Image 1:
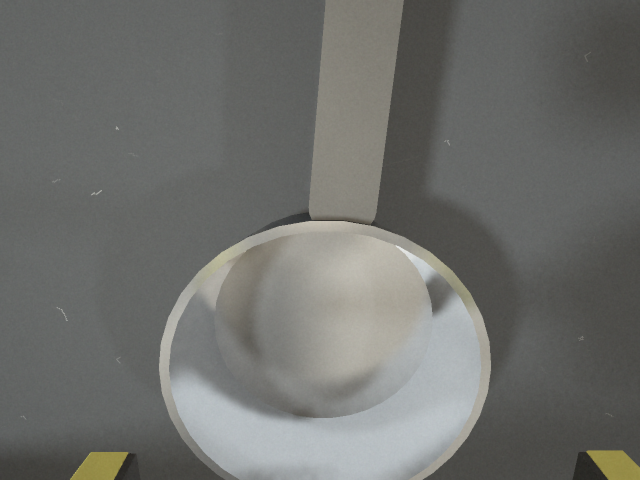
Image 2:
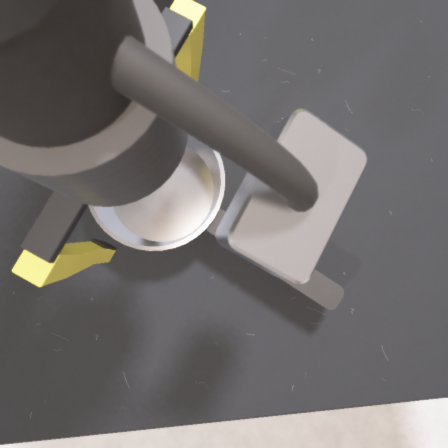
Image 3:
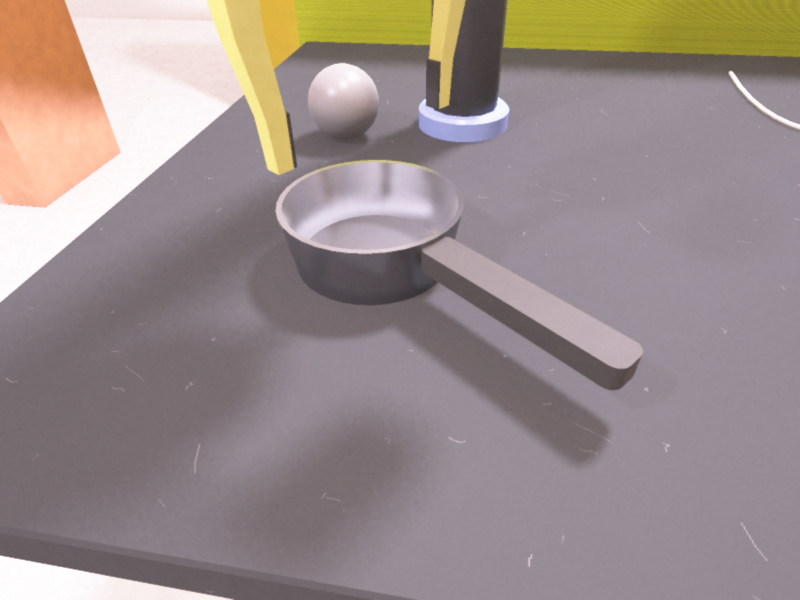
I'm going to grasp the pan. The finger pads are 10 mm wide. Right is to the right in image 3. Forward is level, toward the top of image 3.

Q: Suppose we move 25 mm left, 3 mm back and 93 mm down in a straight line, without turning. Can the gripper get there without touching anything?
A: No
